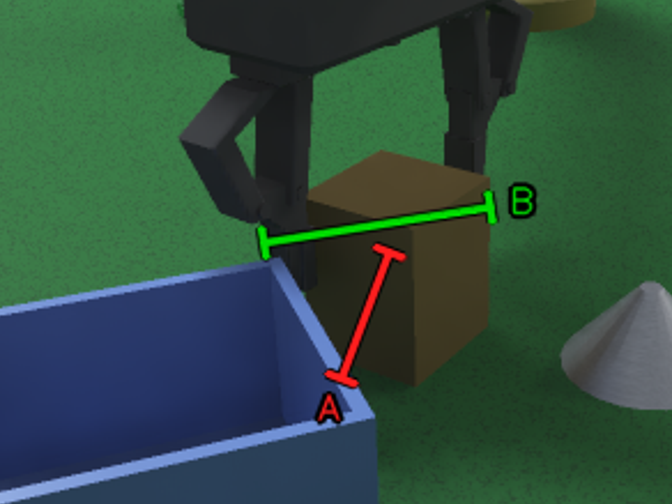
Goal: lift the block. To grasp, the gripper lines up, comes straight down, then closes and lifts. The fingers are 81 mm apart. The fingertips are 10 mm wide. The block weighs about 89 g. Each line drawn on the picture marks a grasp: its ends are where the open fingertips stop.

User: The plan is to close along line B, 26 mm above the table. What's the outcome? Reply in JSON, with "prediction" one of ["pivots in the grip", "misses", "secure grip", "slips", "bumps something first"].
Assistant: {"prediction": "slips"}
